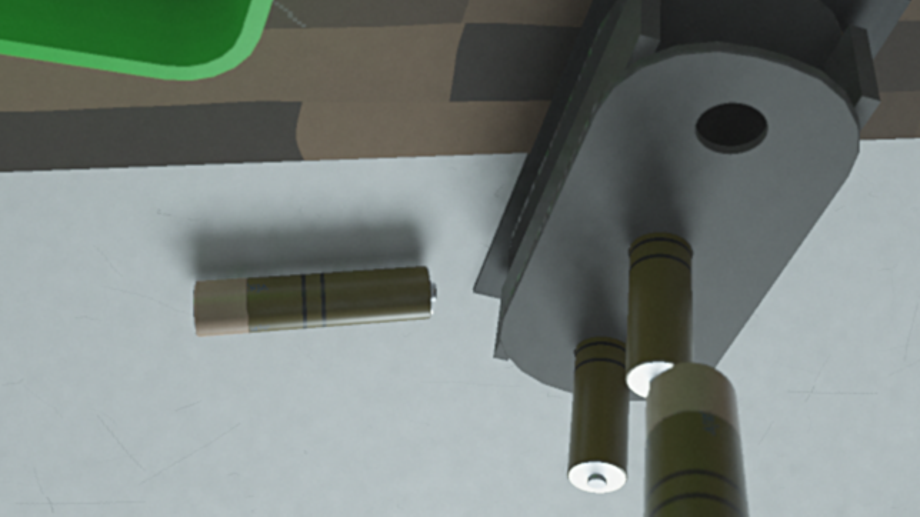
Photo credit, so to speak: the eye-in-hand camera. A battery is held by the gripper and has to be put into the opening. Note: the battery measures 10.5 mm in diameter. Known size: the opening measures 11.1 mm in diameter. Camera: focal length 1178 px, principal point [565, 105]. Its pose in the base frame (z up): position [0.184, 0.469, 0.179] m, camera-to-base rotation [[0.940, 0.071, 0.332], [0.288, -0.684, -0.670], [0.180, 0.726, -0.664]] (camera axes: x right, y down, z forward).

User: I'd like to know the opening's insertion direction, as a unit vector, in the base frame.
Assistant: [0.25, 0.00, -0.97]
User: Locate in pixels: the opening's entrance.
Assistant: [731, 129]
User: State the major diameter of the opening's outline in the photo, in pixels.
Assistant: 74
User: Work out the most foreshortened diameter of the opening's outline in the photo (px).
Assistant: 52
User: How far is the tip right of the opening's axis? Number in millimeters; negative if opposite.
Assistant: -6
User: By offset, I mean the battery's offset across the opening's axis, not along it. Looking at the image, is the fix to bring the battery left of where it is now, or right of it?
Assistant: The fix is to bring it right.
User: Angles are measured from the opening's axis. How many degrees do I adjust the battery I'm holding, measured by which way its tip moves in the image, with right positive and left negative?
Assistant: 1.5°
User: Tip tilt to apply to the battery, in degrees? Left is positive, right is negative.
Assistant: -1.5°
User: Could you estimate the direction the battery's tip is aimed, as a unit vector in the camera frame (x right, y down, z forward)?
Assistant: [0.08, -0.34, 0.94]
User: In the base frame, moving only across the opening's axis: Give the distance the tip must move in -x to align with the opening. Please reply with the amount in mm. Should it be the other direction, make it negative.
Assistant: -9
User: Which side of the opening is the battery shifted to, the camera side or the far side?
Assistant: The camera side, 8 mm.
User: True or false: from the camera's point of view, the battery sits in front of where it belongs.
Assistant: True
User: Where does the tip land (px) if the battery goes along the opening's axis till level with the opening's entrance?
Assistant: [686, 92]
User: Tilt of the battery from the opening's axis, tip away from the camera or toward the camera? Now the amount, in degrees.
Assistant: 23.1 degrees away
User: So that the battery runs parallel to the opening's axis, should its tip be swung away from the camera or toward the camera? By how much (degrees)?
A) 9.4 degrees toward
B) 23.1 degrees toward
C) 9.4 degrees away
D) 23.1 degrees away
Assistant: B
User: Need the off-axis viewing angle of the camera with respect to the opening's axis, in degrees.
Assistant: 44.4
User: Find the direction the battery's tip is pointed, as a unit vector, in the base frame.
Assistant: [0.36, -0.37, -0.86]
